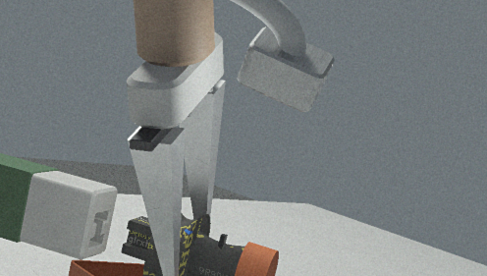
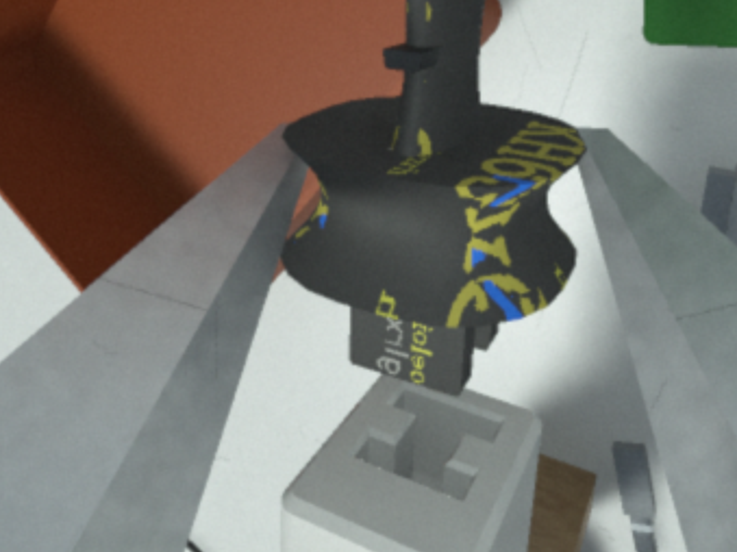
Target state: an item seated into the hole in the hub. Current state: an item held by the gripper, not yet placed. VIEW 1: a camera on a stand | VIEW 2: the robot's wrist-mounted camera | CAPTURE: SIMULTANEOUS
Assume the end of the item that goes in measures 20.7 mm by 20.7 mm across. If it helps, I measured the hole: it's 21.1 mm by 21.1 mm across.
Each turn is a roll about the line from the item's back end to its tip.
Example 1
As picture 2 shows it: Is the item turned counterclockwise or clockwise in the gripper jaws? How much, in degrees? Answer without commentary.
22 degrees clockwise
